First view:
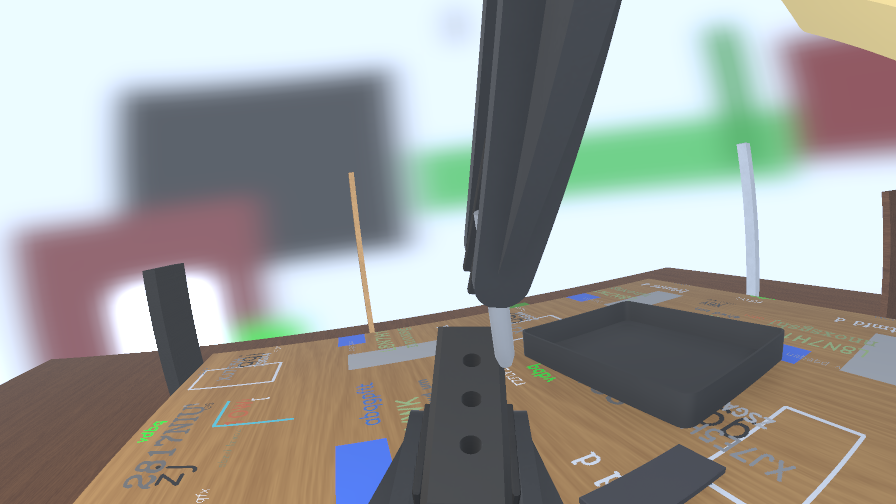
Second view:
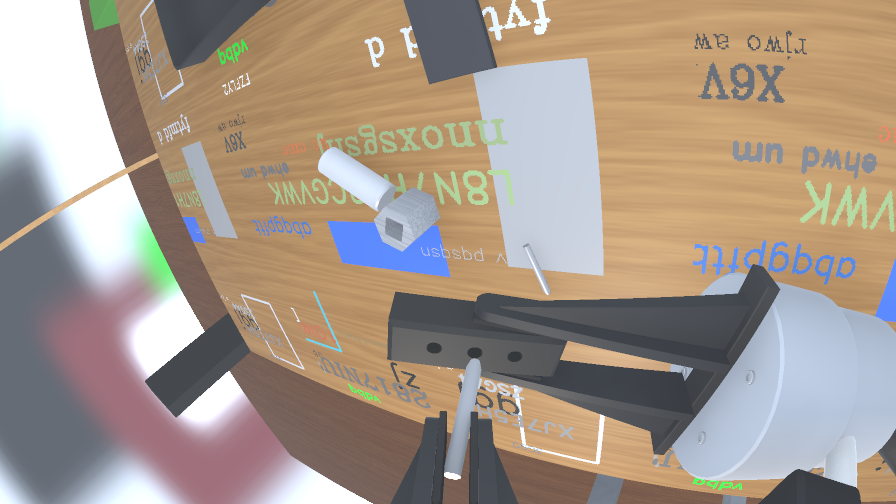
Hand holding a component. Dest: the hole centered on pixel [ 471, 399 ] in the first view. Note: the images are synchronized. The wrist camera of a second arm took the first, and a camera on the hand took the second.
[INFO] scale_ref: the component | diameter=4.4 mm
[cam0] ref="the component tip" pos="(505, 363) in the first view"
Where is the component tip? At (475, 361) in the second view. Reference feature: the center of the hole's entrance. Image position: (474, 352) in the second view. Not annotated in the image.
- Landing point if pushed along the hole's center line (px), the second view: (475, 335)
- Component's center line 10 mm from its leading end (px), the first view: (501, 328)
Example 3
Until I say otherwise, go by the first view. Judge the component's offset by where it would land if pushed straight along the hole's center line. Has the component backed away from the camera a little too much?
Yes
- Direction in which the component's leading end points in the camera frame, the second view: [0.20, -0.61, 0.77]
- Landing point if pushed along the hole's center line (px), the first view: (503, 395)
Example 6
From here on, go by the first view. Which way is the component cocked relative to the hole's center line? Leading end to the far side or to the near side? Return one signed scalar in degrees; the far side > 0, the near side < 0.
-7
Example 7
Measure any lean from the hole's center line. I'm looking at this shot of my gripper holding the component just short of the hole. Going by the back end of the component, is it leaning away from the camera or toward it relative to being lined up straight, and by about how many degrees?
Away from the camera, 7°
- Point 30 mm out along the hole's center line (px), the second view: (474, 429)
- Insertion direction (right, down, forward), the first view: [0.04, 0.86, 0.51]
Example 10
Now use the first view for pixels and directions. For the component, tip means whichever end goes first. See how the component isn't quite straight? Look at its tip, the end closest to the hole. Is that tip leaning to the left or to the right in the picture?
Right
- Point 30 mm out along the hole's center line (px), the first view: (471, 302)
